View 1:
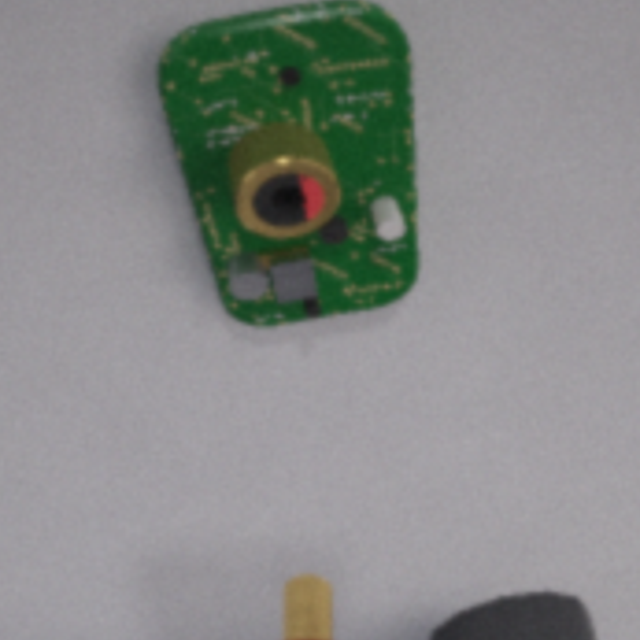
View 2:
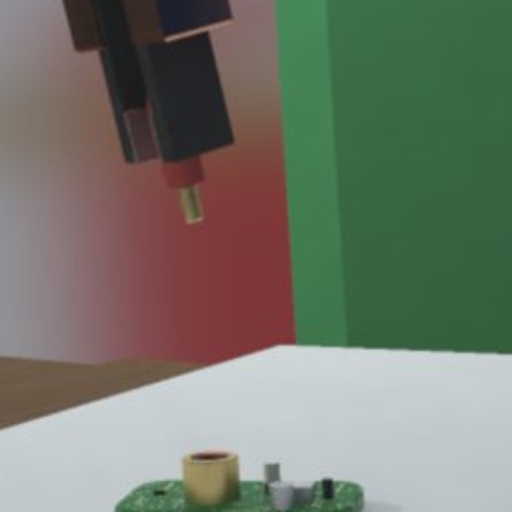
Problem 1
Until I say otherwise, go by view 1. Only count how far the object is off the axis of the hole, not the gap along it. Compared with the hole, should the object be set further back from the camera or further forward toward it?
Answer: Further forward
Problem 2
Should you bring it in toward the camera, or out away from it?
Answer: In toward the camera
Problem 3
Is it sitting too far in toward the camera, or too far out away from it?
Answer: Too far out away from it
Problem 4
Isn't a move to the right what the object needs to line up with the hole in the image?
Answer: Yes
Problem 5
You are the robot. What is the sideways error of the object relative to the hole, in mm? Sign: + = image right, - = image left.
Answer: -7.2 mm
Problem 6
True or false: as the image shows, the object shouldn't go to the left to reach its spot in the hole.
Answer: True
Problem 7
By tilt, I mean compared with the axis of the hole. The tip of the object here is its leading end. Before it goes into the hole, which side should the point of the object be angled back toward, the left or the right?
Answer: It should be angled back toward the left.
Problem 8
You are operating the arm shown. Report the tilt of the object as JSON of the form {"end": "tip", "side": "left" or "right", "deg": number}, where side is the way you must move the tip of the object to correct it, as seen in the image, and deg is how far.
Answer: {"end": "tip", "side": "left", "deg": 8}
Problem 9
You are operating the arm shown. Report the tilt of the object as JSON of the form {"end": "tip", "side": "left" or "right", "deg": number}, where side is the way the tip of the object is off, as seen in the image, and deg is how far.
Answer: {"end": "tip", "side": "right", "deg": 8}
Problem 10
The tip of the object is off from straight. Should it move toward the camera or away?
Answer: toward
